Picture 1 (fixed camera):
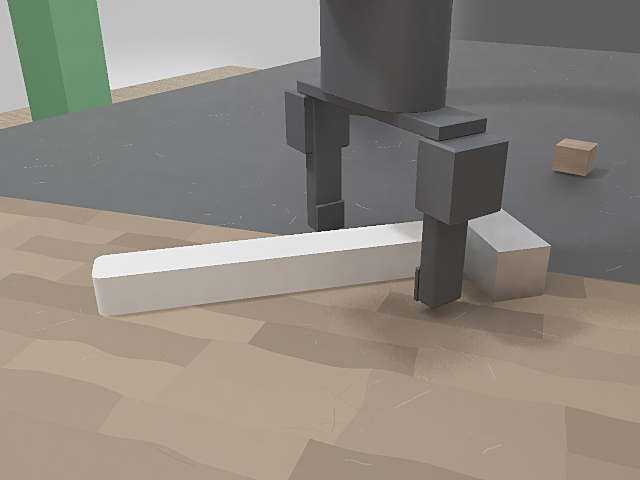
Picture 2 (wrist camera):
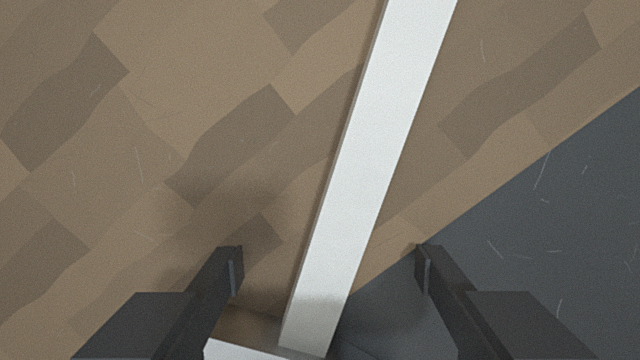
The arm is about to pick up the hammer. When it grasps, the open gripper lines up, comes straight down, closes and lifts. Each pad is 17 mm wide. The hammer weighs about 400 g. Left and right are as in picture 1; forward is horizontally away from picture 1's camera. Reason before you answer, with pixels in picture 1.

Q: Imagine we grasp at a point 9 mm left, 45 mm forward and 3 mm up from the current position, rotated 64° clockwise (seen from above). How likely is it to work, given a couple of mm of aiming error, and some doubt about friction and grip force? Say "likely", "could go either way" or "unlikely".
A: Open fingertips: (311, 243) and (385, 195)
Their height above the table: 9 mm
Way in: a finger hits the hammer at (320, 232).
Answer: unlikely
